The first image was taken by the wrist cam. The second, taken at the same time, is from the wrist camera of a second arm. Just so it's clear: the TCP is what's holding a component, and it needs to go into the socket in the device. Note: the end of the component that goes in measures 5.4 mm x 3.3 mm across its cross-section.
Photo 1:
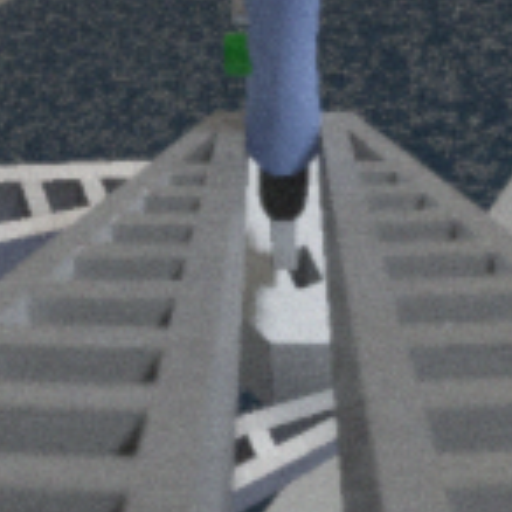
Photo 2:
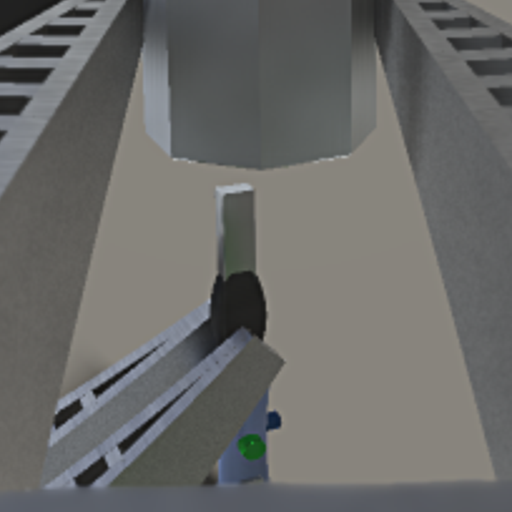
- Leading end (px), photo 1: (283,252)
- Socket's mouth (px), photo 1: (301,267)
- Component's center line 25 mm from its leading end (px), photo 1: (283,160)
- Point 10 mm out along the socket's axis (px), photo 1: (302,235)
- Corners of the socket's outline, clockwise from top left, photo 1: (279,254), (306,244), (323,280), (296,290)
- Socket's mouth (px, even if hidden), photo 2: (234,142)
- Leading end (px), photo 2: (234,188)
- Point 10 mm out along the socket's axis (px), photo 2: (235,201)
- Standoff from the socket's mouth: 7 mm
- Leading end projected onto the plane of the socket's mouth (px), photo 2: (233,147)
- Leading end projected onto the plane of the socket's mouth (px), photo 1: (284,273)

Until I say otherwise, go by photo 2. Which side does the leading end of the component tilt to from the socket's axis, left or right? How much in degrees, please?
0.0°

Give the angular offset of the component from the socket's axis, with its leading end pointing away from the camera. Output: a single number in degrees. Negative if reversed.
0.0

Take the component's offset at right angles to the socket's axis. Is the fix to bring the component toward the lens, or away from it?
Away from the lens, 3 mm.

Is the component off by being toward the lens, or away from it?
Toward the lens, 3 mm.

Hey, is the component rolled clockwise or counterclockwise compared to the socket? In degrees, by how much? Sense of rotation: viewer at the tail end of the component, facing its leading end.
22.2° clockwise

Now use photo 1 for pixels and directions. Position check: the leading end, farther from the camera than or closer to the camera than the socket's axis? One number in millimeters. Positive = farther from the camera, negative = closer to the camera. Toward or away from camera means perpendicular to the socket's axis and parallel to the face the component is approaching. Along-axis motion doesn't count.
-1

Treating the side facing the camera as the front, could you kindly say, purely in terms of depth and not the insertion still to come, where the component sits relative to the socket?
In front of it

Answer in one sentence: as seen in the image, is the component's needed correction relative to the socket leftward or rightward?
Its needed correction is rightward.

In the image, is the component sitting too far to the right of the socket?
No
